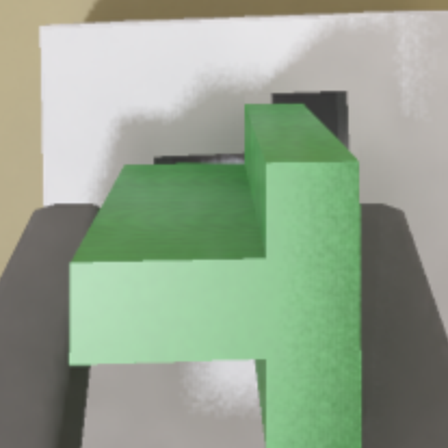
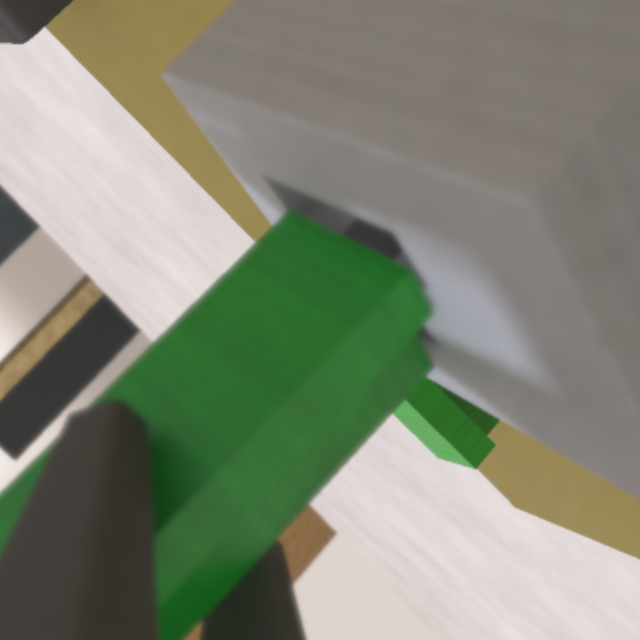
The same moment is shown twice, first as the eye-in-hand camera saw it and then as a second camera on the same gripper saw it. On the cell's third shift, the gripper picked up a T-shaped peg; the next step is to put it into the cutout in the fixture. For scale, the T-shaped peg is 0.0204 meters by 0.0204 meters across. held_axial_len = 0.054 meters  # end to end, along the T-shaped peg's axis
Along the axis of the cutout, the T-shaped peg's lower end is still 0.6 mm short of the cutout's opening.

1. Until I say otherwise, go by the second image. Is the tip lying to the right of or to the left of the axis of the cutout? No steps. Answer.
right

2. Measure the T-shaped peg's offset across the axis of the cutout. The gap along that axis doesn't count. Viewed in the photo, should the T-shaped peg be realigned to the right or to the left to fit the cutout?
Left

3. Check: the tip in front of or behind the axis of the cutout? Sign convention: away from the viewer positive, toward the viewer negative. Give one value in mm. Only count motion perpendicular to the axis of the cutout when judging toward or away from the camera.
3.2

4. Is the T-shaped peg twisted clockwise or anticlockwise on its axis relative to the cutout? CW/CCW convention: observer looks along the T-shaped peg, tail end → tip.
clockwise

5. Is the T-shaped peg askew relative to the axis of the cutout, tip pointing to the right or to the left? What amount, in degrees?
right, 2 degrees

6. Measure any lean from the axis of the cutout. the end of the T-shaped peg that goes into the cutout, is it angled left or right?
right

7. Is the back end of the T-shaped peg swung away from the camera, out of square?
No

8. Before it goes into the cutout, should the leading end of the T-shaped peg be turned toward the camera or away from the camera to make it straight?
toward

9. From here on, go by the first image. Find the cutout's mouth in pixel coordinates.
x=253, y=192

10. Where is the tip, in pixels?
x=213, y=194

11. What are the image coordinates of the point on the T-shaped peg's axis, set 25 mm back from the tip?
x=214, y=234

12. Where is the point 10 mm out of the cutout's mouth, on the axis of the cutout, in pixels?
x=252, y=206

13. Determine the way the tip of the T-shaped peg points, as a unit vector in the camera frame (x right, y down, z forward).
[-0.08, 0.07, 0.99]

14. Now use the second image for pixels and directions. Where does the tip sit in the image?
x=382, y=299

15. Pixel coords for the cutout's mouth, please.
x=369, y=269

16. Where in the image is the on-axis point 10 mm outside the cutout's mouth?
x=308, y=337

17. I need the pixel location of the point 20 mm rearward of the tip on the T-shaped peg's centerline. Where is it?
x=256, y=429

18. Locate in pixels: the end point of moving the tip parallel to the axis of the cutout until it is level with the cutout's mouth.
x=385, y=294

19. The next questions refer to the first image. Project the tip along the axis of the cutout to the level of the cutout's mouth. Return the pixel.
x=214, y=193

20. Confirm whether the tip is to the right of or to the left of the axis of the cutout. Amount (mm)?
left, 4.5 mm

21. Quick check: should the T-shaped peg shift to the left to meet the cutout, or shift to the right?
It should shift to the right.
